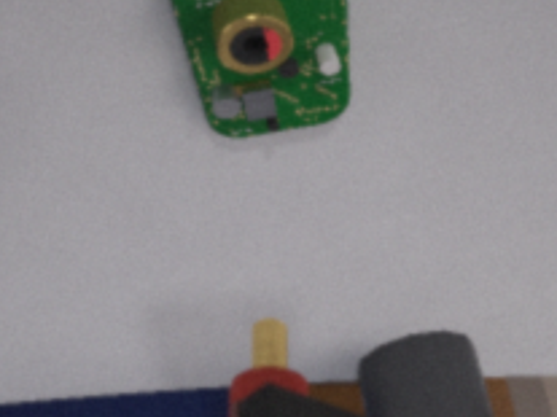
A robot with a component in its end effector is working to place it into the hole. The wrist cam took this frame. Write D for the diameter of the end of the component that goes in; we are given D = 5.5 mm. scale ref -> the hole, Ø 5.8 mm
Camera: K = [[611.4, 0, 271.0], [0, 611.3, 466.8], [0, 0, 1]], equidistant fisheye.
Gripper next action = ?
Tilt the component's rear end 8° to the right and 8° further from the camera, pivoting on its tip. Shift the component 0.007 m to the right and 0.002 m nearer to the camera. Then guide it straight in.
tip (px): (269, 324)
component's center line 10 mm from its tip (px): (269, 380)
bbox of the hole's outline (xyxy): [241, 35, 268, 56]
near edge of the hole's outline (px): (253, 36)
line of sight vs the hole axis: 36°
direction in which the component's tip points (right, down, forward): [0.00, -0.93, 0.37]
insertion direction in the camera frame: [-0.15, -0.96, 0.25]
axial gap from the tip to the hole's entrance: 0.068 m
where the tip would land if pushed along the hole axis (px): (223, 59)
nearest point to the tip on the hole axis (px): (314, 310)
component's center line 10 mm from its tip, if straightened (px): (279, 383)
